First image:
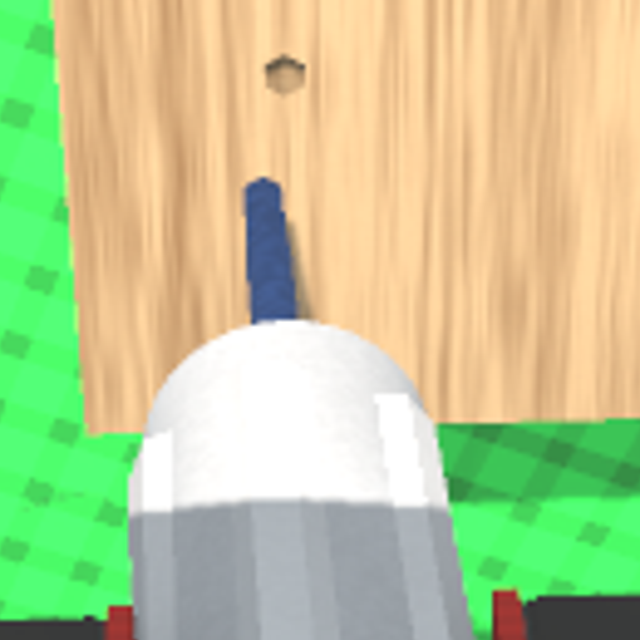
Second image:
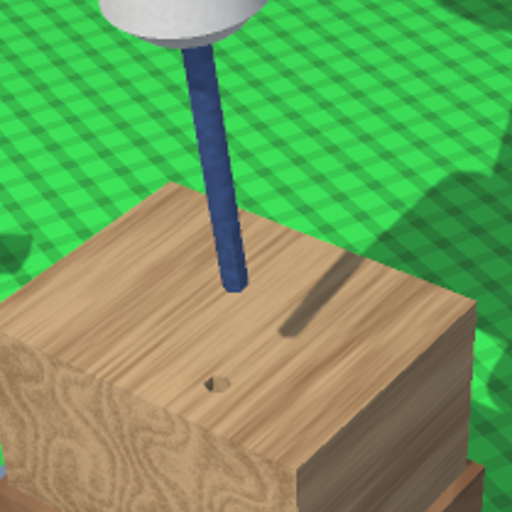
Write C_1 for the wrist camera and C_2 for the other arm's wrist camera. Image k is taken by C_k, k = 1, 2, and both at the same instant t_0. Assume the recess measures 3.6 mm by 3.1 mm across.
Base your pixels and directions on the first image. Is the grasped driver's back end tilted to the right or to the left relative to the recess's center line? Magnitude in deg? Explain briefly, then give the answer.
Tip at [262, 195]
50 mm back along its center line: [295, 535]
If it were straight, that would be at [279, 603]
The difference has a component of 19.0 px to the right
At about 16.43 px/mm, that's 19.0 / 16.43 = 1.2 mm
Its back end leans asin(1.2 / 50) = 1° that way, so its tip points to the left
=> 1° right
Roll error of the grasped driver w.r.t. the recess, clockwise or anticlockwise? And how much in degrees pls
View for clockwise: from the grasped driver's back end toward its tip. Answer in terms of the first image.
Can't tell exactly from this view: probably between 2° clockwise and 26° anticlockwise. I'd look again from closer, or from another side.
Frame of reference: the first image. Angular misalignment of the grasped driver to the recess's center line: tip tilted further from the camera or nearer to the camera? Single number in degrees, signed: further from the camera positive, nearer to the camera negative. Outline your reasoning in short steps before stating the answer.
Tip at [262, 195]
50 mm back along its center line: [295, 535]
If it were straight, that would be at [279, 603]
The difference has a component of 64.9 px nearer to the camera
At about 13.16 px/mm, that's 64.9 / 13.16 = 4.9 mm
Its back end leans asin(4.9 / 50) = 6° that way, so its tip points further from the camera
=> 6
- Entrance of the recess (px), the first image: [284, 75]
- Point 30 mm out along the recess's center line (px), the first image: [296, 275]
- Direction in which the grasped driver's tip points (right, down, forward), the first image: [-0.07, -0.57, 0.82]
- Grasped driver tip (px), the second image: [235, 285]
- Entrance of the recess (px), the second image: [217, 384]
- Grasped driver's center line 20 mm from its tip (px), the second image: [213, 147]
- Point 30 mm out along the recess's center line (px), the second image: [202, 180]
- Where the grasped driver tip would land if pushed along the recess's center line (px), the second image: [241, 381]
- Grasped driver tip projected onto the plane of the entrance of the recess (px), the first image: [258, 101]
